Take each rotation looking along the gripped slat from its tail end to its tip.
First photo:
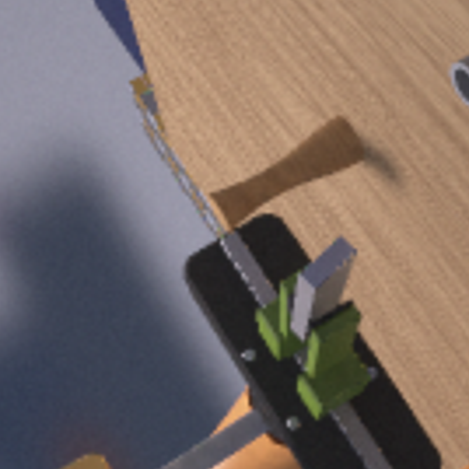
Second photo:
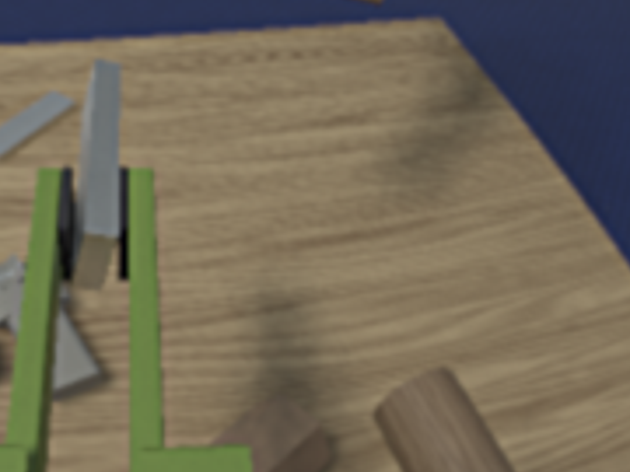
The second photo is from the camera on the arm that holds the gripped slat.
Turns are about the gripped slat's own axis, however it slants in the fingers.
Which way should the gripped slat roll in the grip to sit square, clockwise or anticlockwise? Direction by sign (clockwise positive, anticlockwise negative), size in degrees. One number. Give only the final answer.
-12
